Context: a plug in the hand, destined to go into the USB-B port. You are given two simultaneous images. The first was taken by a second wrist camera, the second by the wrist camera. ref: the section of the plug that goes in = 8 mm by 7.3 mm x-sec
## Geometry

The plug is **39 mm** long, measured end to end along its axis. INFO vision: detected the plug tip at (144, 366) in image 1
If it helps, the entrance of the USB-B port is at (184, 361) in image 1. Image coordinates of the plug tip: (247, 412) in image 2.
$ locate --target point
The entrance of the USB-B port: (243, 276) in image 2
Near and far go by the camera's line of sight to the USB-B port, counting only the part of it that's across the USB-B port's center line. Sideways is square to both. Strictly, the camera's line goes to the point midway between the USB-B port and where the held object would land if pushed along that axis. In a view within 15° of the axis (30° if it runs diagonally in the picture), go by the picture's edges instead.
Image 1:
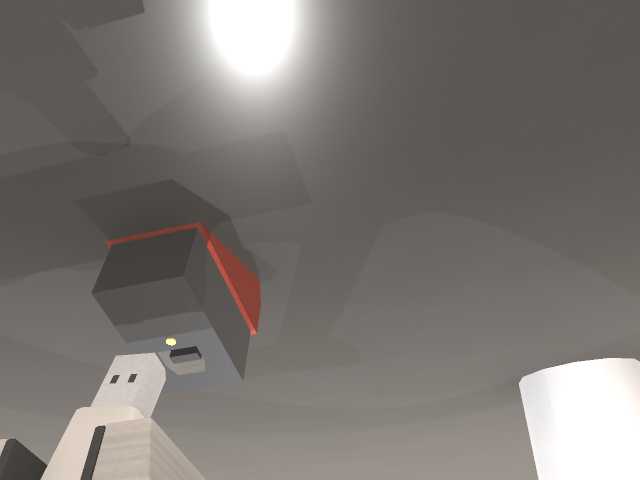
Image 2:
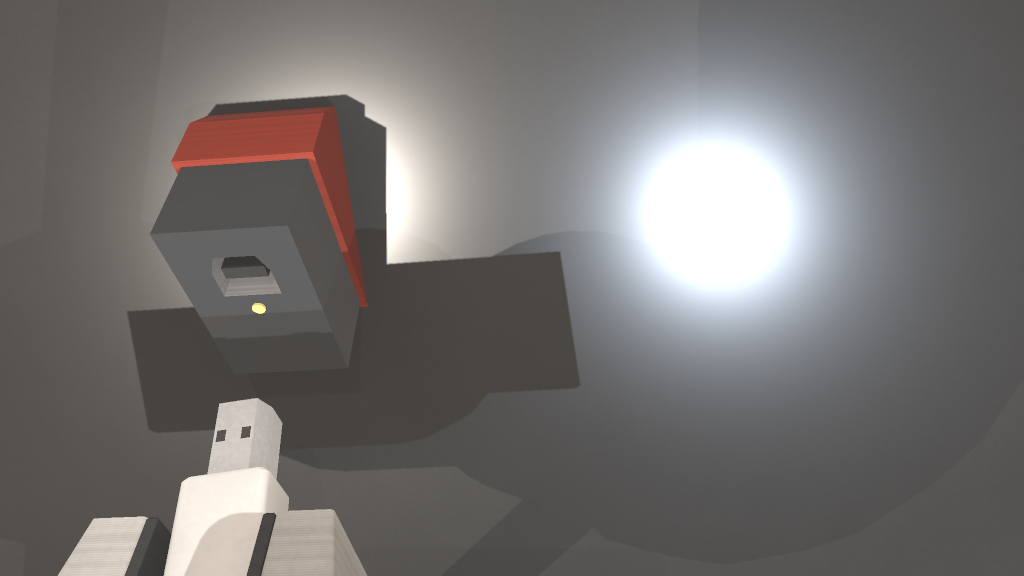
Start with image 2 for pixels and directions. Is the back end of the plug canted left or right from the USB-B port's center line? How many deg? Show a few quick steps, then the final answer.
Tip at (247, 412)
20 mm back along its center line: (229, 543)
If it were straight, that would be at (211, 543)
The difference has a component of 17.8 px right
At about 7.97 px/mm, that's 17.8 / 7.97 = 2.2 mm
Its back end leans asin(2.2 / 20) = 6° that way, so its tip points left
Answer: right, 6°

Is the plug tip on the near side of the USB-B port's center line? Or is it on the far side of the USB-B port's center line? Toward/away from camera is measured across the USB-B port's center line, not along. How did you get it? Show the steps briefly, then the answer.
Image 2: tip at (247, 412), USB-B port at (243, 276)
Image 1: tip at (144, 366), USB-B port at (184, 361)
Let g be the gap along the axis, d the offset away from image 2's camera, and s the offset to the right in image 2
s ≈ 6.1 mm
In image 2 it looks 19.0 mm out along the axis: 0.77 g + 0.64 d - 0.02 s = 19.0
In image 1 it looks 2.3 mm out along the axis: 0.79 g - 0.61 d + 0.03 s = 2.3
Solving: g = 13.3 mm, d = 13.8 mm
Answer: far side
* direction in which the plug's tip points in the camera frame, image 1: [0.15, -0.64, 0.75]
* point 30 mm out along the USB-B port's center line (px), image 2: (182, 461)
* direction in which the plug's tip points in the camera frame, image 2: [-0.10, -0.75, 0.65]
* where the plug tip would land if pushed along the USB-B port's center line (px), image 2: (267, 341)
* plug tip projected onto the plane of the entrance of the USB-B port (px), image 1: (160, 312)
